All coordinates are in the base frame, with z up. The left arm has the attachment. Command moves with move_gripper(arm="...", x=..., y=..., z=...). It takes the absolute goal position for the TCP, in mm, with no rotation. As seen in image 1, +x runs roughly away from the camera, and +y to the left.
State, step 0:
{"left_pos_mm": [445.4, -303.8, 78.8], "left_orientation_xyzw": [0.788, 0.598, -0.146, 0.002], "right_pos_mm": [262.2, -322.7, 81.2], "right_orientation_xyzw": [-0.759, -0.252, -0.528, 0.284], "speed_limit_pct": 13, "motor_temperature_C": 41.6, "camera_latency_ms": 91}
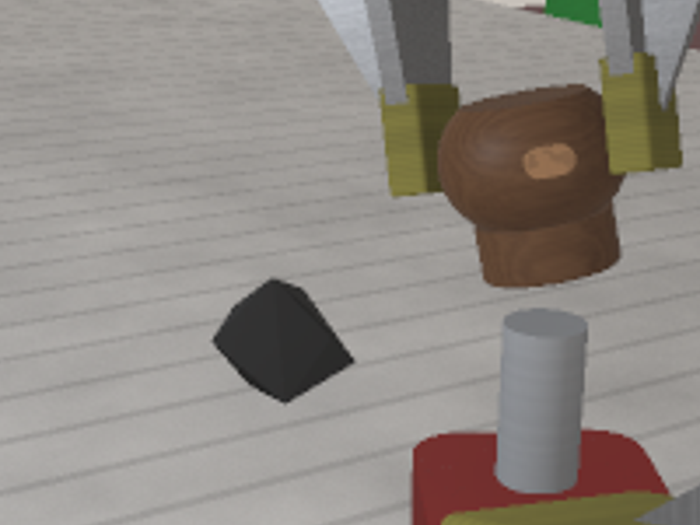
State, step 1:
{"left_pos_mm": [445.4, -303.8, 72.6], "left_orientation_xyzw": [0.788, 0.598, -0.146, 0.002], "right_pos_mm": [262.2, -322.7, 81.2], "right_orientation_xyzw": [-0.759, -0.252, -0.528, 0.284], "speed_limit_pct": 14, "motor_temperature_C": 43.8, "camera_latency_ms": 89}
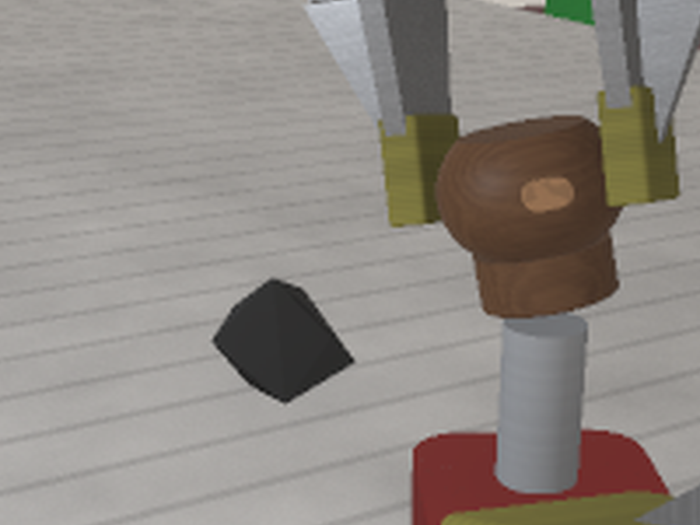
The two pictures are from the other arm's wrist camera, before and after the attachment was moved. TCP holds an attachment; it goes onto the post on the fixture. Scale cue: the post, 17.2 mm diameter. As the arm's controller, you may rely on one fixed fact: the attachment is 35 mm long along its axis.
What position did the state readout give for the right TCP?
[262.2, -322.7, 81.2]
